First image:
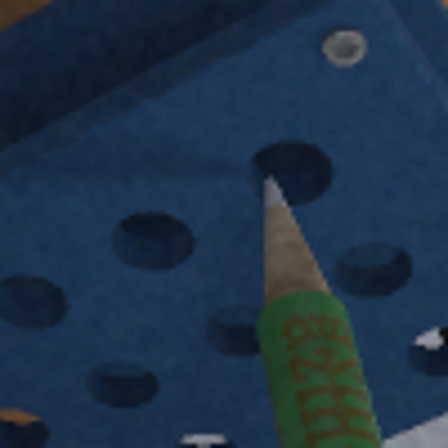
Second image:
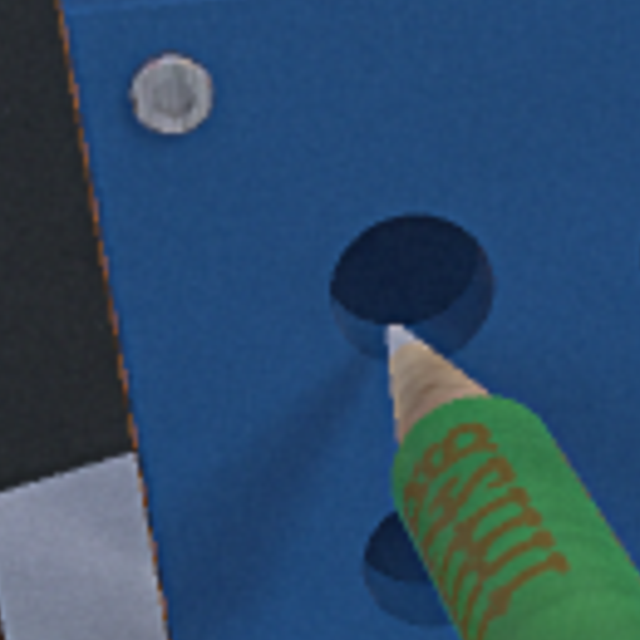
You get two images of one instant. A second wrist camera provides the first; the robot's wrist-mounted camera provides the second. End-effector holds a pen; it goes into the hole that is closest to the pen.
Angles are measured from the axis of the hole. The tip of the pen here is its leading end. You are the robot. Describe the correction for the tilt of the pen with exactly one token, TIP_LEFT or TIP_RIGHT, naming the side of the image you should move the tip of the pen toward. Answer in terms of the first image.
TIP_RIGHT
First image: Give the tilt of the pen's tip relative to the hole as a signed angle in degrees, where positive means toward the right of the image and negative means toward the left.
-5.7°
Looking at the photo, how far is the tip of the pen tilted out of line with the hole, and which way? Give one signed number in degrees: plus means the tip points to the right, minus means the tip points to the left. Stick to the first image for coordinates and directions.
-5.7°
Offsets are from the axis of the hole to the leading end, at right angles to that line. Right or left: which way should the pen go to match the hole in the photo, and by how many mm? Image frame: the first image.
Right, 2 mm
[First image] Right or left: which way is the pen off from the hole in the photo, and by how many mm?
Left, 2 mm
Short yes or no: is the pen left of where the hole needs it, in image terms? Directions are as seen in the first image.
Yes
